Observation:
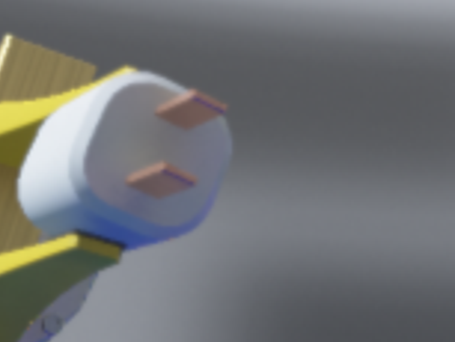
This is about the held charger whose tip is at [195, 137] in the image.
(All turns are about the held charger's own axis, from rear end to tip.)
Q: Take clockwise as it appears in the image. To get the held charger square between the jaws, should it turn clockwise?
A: No
